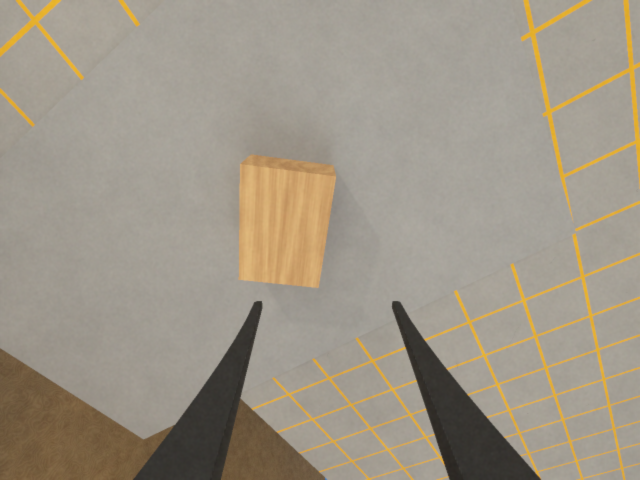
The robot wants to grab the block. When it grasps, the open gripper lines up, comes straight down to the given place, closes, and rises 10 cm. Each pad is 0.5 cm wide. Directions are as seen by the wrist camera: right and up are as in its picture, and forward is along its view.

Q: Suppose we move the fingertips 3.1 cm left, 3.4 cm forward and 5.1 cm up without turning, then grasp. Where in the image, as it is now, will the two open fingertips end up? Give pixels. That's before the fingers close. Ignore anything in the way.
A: (226, 219) and (334, 219)

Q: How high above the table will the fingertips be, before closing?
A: 1.3 cm

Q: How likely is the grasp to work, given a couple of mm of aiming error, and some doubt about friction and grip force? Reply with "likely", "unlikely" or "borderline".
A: likely

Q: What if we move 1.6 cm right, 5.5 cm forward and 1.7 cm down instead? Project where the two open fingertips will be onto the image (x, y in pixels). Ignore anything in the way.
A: (298, 311) and (395, 311)

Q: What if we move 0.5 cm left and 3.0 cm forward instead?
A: (263, 294) and (374, 294)
